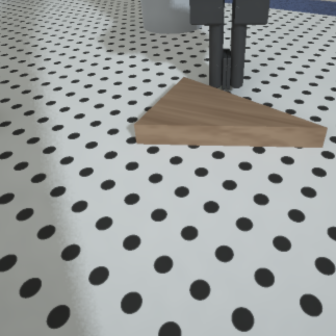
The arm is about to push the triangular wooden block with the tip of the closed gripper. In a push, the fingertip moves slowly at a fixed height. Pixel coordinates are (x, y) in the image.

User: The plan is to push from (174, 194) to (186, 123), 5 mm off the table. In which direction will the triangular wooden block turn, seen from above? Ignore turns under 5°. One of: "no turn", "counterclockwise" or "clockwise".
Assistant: clockwise

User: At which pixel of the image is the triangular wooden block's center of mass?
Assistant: (210, 115)
